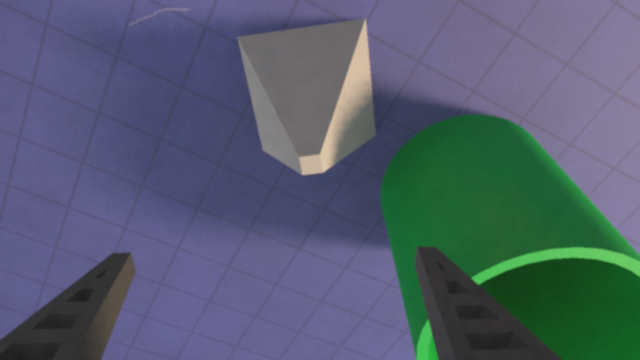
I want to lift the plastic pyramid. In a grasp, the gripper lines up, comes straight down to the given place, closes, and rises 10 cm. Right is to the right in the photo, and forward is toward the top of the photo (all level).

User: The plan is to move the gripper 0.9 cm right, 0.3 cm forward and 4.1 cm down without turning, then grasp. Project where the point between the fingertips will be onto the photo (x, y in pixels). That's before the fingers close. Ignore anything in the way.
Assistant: (311, 163)

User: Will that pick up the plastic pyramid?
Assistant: Yes.

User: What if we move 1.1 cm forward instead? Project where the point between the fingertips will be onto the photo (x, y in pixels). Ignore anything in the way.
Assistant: (272, 219)
